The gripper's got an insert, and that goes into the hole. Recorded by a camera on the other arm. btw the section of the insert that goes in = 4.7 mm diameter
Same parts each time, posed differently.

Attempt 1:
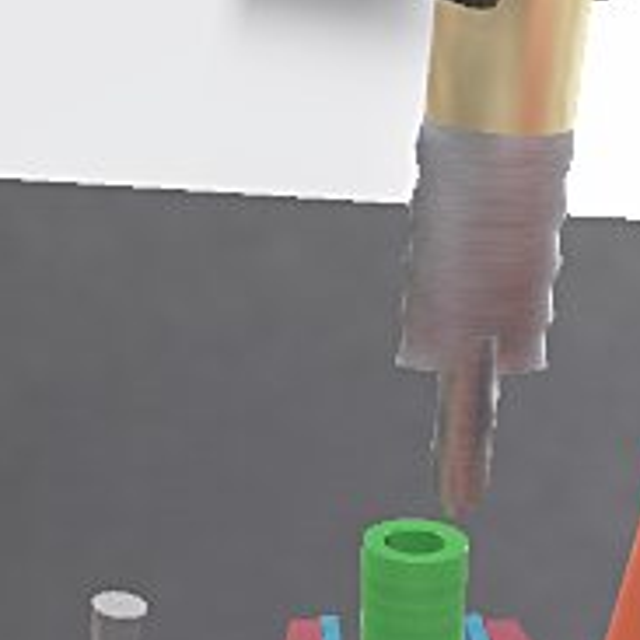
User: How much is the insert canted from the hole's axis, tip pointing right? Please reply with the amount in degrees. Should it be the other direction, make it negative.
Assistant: -3
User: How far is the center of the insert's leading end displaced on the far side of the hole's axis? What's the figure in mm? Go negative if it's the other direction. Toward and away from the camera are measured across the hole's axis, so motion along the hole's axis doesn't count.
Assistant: -3
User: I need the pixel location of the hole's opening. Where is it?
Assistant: (415, 540)
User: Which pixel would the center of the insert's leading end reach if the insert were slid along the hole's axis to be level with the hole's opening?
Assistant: (452, 555)
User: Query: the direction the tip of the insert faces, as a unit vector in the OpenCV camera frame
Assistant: [-0.05, 0.92, 0.40]

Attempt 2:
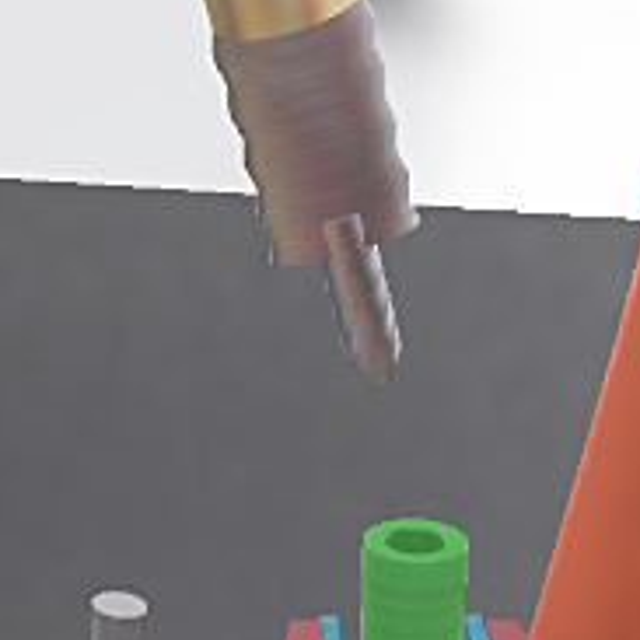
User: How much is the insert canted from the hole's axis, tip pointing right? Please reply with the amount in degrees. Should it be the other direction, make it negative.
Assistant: 13
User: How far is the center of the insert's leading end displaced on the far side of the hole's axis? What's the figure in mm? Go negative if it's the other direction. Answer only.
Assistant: 3
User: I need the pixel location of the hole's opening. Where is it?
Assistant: (415, 540)
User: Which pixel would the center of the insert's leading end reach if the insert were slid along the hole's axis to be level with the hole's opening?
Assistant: (375, 524)
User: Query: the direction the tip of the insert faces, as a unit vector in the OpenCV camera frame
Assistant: [0.25, 0.80, 0.54]

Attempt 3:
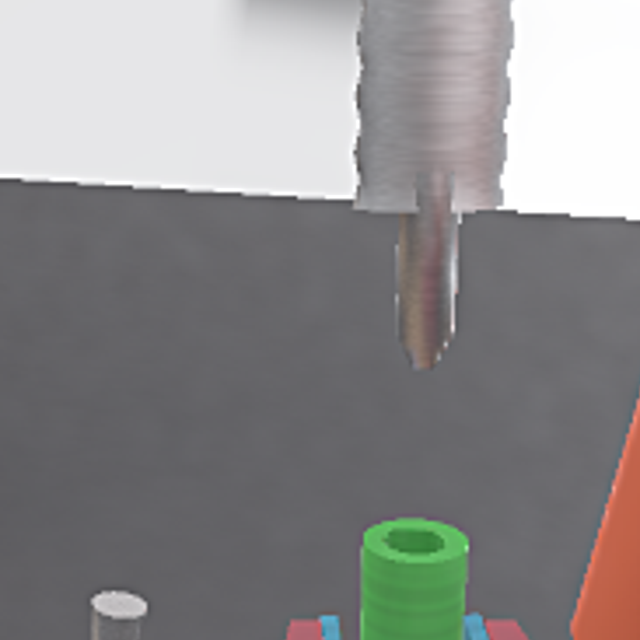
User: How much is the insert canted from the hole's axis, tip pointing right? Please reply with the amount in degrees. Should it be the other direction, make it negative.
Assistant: 0
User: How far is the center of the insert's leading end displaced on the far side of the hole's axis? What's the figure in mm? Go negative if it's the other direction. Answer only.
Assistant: 0
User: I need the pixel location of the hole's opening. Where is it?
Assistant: (415, 540)
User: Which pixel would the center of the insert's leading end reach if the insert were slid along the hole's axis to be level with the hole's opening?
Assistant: (415, 540)
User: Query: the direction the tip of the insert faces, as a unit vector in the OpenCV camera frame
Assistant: [0.00, 0.94, 0.35]

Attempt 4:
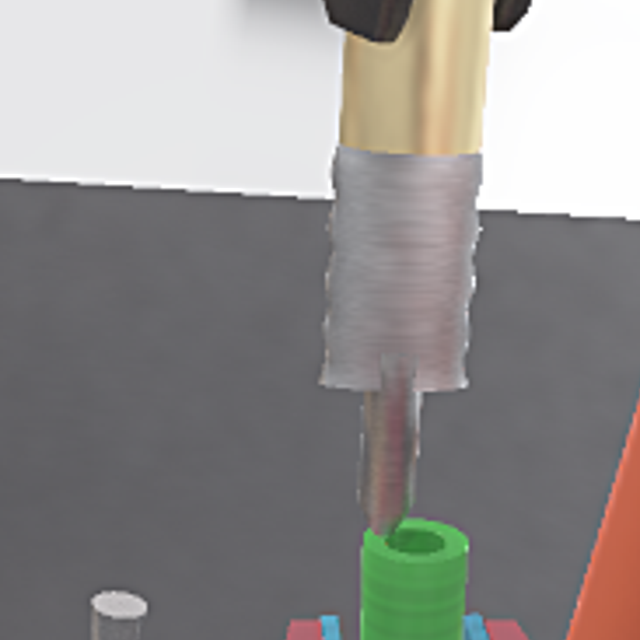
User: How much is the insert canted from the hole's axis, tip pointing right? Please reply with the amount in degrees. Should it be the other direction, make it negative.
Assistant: -2
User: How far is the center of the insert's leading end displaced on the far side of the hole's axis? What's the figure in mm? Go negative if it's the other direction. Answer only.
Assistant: -1
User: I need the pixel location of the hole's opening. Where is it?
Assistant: (415, 540)
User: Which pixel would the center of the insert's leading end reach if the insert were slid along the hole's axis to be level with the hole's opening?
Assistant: (382, 545)
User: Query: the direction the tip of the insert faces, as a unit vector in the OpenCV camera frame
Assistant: [-0.04, 0.95, 0.32]

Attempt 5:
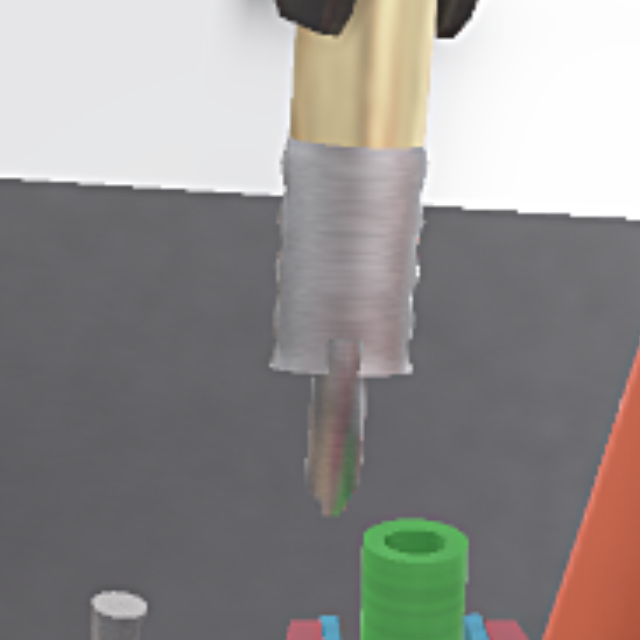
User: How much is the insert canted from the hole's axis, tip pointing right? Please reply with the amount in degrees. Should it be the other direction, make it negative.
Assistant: -3
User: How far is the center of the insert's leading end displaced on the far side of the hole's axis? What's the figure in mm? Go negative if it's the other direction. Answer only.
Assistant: 4
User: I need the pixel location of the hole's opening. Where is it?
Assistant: (415, 540)
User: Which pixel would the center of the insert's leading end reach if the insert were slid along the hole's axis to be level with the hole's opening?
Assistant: (330, 520)
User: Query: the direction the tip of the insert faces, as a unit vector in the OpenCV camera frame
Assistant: [-0.05, 0.95, 0.30]

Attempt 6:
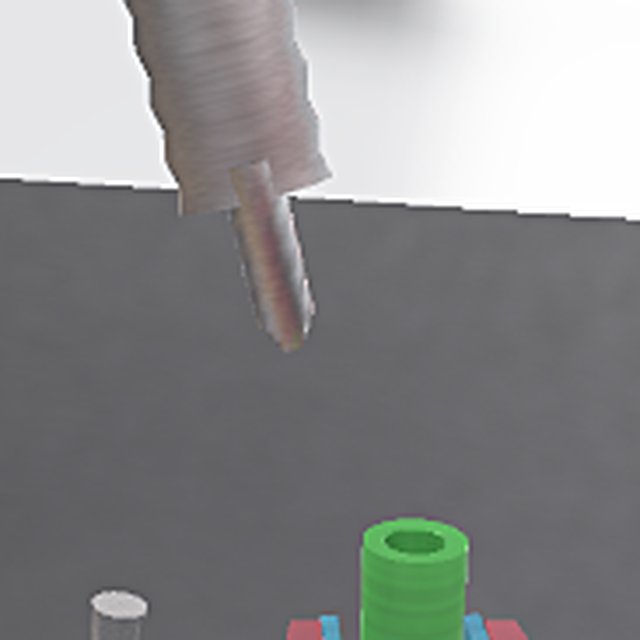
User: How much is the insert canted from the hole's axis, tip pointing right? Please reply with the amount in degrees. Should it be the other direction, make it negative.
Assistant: 13
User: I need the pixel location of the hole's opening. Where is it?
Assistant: (415, 540)
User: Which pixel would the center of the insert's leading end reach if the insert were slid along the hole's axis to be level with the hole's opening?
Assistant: (290, 539)
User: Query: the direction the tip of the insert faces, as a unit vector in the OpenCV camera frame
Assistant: [0.23, 0.86, 0.45]

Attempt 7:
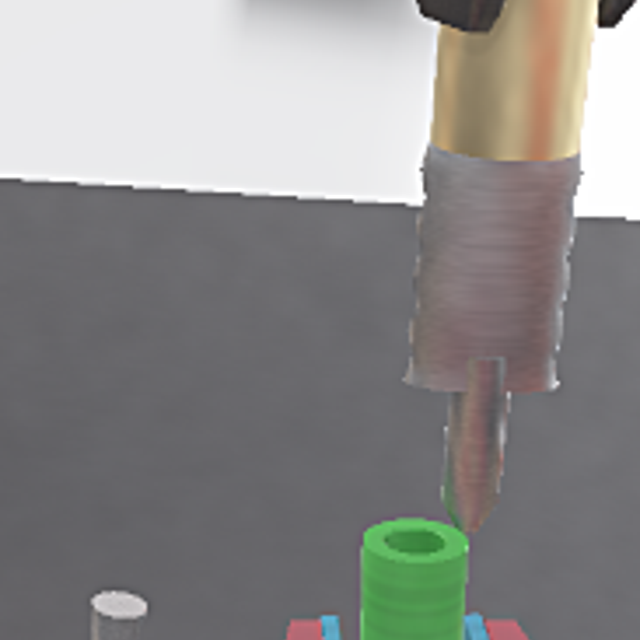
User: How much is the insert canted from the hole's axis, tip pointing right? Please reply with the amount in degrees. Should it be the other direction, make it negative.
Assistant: -2
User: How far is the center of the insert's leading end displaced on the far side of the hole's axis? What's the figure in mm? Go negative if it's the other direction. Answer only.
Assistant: -2
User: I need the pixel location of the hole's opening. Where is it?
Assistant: (415, 540)
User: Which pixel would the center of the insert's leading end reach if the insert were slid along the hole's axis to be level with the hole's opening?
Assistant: (465, 552)
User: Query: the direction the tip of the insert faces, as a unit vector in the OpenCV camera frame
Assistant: [-0.03, 0.91, 0.42]

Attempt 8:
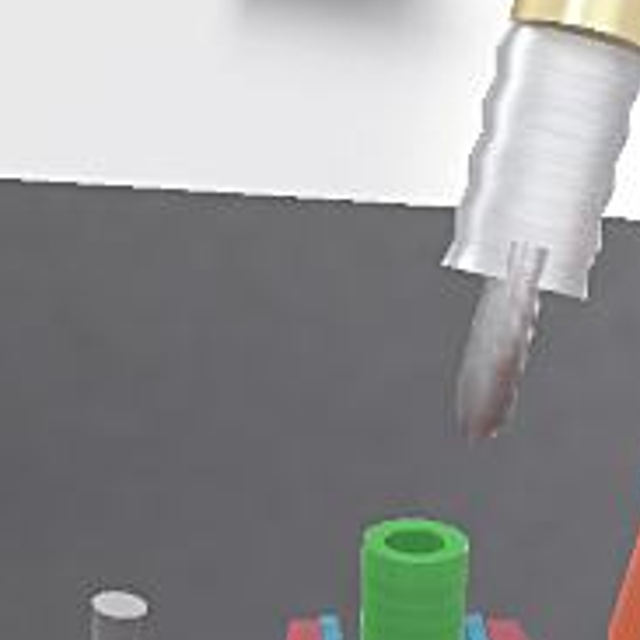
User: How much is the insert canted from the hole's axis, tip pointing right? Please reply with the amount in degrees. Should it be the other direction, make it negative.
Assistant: -11
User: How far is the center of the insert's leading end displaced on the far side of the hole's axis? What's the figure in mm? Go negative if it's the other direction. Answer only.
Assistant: -3
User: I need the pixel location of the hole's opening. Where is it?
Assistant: (415, 540)
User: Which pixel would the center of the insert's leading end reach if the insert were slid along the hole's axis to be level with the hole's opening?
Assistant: (467, 560)
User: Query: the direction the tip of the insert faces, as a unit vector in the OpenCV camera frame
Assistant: [-0.23, 0.97, 0.12]
